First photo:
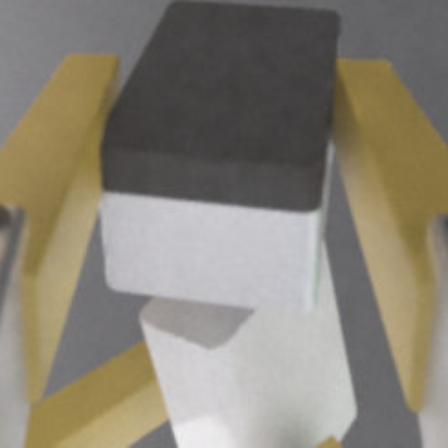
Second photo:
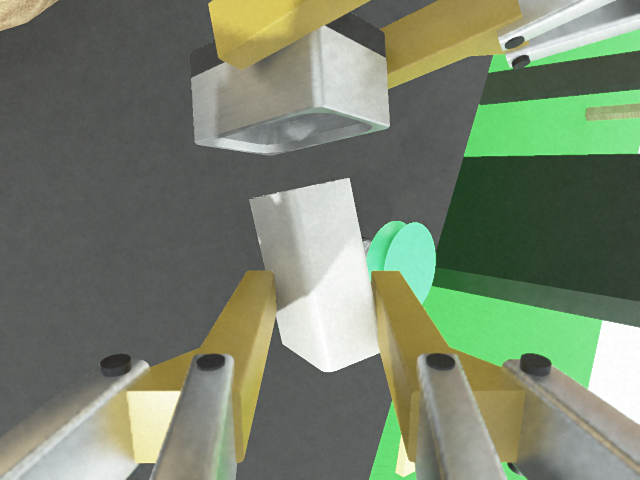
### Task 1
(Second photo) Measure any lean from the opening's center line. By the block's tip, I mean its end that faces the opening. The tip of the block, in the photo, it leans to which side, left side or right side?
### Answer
left

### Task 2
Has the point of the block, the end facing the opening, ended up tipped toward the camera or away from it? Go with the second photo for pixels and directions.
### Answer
Toward the camera

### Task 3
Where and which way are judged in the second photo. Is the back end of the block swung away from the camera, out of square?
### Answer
Yes
